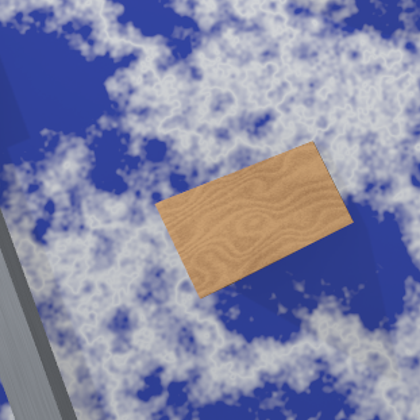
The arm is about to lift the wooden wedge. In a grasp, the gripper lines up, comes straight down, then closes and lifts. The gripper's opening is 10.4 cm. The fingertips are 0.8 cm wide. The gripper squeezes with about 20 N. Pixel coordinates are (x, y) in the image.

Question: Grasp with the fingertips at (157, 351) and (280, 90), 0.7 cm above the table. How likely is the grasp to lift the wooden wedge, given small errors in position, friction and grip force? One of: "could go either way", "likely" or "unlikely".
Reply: unlikely
